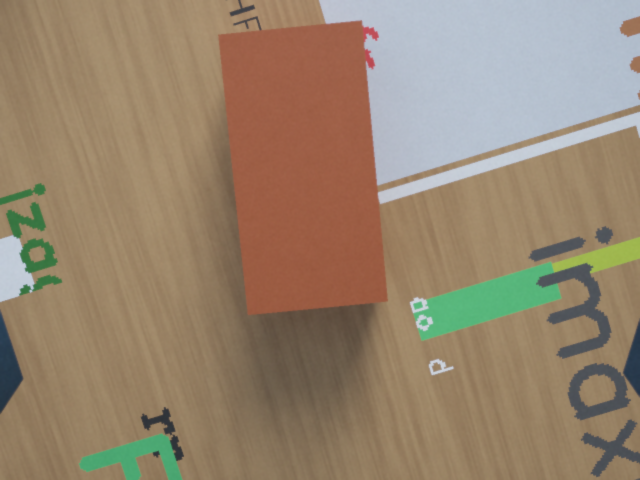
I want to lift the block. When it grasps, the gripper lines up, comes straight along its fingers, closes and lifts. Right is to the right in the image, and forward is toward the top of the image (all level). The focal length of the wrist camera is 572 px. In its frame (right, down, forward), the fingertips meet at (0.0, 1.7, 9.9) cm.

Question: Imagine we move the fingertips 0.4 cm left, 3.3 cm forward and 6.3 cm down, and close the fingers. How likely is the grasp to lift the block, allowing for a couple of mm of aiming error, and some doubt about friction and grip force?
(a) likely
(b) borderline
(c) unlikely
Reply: a

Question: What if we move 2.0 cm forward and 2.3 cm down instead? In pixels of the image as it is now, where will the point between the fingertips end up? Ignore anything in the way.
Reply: (322, 219)

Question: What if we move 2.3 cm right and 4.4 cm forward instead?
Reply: (459, 77)

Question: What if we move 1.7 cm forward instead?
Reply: (322, 240)
